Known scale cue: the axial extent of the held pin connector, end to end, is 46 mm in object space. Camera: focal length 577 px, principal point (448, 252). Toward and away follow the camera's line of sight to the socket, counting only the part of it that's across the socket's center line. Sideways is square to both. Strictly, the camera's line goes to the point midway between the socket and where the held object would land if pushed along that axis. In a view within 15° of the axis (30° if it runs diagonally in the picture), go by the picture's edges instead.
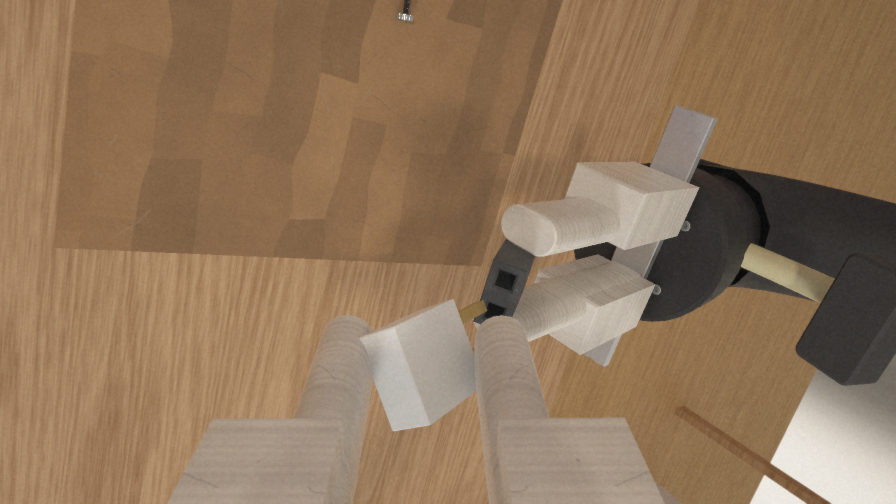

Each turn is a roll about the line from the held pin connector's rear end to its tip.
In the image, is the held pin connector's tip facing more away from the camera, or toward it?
away

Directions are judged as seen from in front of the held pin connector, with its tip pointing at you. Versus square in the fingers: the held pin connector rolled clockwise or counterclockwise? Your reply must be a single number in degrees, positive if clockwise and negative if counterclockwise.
26
